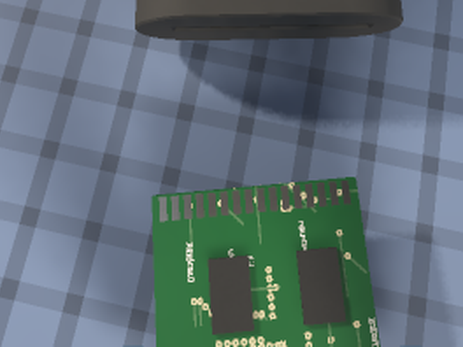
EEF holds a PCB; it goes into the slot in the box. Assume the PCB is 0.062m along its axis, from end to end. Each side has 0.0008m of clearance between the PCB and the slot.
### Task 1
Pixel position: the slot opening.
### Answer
(272, 27)

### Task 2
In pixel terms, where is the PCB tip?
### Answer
(254, 185)

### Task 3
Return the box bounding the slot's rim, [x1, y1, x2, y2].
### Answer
[174, 24, 371, 31]

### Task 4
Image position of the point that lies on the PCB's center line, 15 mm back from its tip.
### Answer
(263, 289)

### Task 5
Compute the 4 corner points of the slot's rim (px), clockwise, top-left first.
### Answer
(174, 27), (371, 24), (367, 27), (176, 31)

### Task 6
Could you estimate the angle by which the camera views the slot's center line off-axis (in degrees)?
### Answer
79

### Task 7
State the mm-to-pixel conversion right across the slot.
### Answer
5.5

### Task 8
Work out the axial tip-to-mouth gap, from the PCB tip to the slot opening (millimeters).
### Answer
26.5

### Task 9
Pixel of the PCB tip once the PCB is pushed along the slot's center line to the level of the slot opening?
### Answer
(250, 27)

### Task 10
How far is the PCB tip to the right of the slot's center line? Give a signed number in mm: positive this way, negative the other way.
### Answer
-4.0

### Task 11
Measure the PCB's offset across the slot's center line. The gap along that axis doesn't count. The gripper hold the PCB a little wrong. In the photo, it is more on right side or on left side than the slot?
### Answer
Left side

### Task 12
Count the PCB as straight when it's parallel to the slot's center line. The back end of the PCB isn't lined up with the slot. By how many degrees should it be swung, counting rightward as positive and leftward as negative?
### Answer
-4°

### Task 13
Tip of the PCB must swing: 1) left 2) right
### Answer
2

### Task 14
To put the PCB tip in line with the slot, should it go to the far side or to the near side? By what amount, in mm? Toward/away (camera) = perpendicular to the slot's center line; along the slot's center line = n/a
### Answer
1.0 mm to the far side

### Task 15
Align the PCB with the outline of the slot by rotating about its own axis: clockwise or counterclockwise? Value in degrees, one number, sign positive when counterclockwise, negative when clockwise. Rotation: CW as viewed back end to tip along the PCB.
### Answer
0

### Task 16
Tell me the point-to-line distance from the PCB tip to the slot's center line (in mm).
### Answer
4.2
